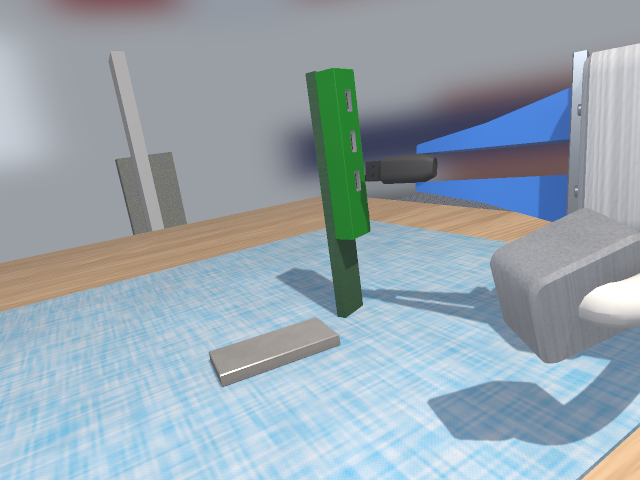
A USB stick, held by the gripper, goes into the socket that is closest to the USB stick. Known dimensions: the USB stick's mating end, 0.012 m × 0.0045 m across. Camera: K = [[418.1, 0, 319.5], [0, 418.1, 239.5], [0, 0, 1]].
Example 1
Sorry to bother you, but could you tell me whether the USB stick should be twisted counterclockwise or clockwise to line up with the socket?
Counterclockwise
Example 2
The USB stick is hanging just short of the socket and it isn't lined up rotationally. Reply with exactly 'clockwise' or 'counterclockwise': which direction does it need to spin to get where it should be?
counterclockwise
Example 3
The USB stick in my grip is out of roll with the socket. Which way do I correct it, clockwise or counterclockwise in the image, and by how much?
Counterclockwise, by 13.8°.
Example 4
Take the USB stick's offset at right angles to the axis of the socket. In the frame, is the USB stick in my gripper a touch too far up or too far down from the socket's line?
up
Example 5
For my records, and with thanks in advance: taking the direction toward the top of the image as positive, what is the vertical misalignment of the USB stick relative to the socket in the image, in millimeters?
+5.2 mm
